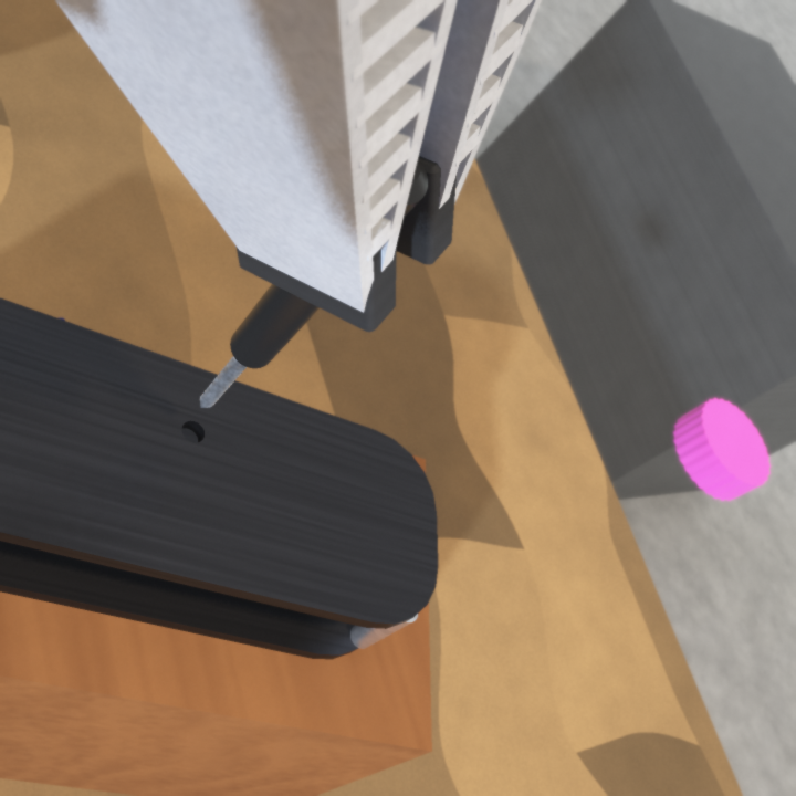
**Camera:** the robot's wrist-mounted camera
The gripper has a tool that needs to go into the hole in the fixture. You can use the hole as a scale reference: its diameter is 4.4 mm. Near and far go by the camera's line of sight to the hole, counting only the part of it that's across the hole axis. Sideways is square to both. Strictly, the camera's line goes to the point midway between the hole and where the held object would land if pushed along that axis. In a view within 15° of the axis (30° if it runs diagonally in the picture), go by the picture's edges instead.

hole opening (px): (193, 431)
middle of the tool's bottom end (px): (201, 407)
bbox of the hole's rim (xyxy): [181, 420, 204, 442]
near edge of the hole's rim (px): (186, 439)
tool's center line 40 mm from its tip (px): (274, 320)
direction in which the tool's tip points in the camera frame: [-0.42, 0.30, 0.86]

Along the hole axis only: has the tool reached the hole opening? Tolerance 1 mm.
no
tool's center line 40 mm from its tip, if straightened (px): (318, 275)
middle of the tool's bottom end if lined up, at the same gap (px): (213, 409)
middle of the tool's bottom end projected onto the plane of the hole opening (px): (181, 429)

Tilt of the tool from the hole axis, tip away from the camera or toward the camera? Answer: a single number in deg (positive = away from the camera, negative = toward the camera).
16

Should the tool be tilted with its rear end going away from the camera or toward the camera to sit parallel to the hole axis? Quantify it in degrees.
away, 16°
